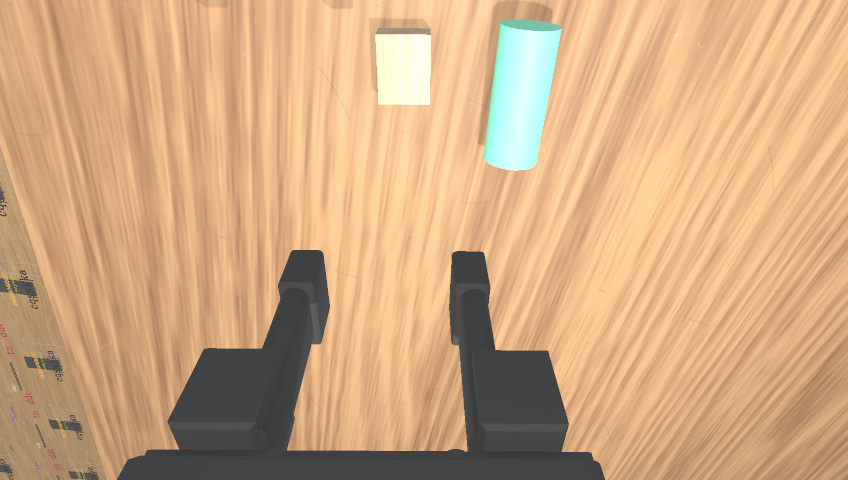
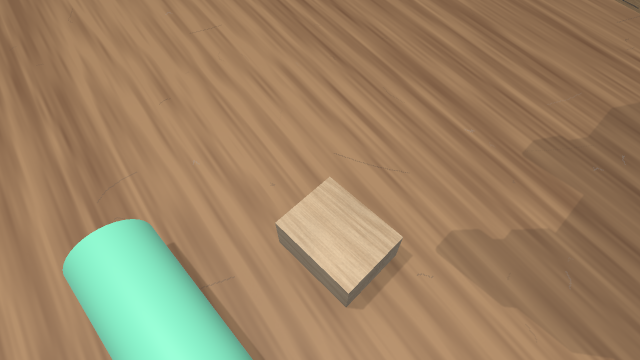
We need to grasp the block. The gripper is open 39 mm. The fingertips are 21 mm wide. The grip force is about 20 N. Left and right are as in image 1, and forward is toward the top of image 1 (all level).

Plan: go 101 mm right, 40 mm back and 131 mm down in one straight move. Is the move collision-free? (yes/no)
yes
